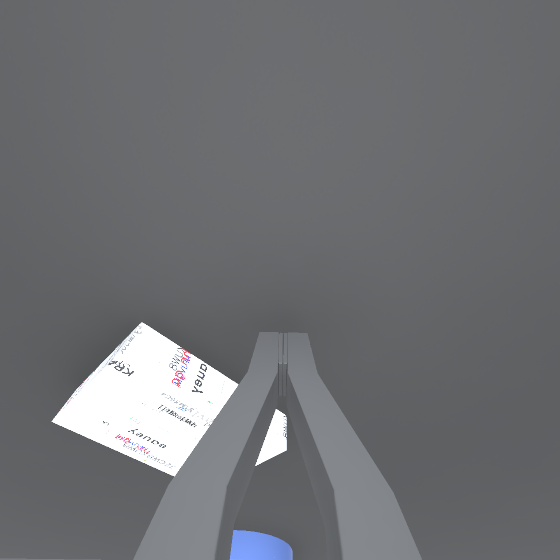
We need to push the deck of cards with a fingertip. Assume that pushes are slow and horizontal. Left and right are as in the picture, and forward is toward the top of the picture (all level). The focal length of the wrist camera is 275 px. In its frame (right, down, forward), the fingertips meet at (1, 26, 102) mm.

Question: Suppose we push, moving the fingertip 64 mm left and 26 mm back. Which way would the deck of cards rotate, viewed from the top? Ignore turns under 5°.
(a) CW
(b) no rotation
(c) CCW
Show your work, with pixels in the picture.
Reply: The push goes from (283, 348) to (132, 391).
In the picture, it goes mostly left.
The center of mass is at (178, 418). Projected to the push's height, it's at (175, 426).
The push's line passes above the center of mass.
Pushing left, above the center of mass, turns it counterclockwise.
Answer: c

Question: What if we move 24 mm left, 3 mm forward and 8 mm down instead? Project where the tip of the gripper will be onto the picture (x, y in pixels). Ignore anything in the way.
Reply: (222, 327)

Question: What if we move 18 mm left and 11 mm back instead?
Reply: (237, 368)

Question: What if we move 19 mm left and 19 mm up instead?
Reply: (222, 391)
